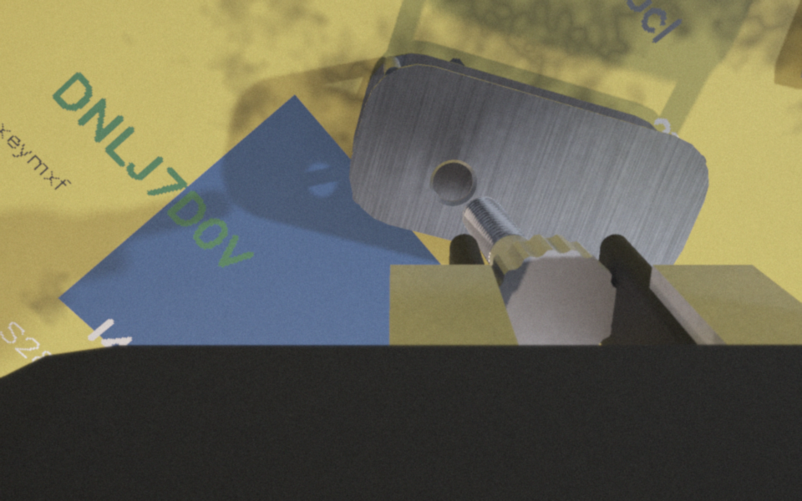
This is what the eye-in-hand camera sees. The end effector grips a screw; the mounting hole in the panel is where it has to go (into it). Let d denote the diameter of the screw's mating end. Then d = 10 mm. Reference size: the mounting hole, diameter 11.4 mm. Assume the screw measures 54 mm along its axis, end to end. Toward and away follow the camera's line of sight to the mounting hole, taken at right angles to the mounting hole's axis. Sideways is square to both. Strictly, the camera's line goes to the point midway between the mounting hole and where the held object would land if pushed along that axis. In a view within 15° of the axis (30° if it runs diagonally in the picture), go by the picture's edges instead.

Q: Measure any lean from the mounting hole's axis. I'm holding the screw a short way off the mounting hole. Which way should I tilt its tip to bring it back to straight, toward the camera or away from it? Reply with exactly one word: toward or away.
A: away
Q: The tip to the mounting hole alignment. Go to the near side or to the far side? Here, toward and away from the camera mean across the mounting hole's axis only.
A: Near side
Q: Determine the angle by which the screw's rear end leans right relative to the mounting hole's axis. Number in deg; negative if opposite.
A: 4.3
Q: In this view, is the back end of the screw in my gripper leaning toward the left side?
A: No
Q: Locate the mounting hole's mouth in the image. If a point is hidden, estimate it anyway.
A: (453, 183)
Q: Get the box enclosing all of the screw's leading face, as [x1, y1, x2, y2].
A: [462, 195, 500, 233]
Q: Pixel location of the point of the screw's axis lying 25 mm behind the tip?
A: (508, 252)
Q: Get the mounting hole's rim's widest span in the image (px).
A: 41 px
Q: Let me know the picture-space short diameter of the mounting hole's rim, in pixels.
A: 39 px
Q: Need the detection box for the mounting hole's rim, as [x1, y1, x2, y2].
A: [433, 163, 473, 202]
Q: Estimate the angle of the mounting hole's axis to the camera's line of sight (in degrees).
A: 16.4°
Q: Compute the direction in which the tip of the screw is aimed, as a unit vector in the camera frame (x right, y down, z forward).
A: [-0.13, -0.37, 0.92]
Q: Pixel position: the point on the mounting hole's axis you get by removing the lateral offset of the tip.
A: (465, 214)
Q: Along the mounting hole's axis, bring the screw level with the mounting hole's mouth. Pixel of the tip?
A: (467, 183)
